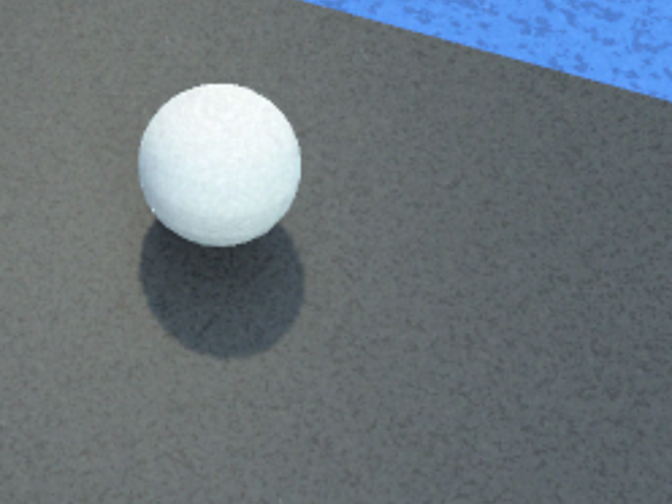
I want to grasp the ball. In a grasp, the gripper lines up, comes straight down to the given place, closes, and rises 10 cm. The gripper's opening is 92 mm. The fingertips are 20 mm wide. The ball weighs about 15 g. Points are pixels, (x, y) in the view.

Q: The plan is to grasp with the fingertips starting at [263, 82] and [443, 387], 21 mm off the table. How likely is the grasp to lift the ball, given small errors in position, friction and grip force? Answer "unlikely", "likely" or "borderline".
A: unlikely
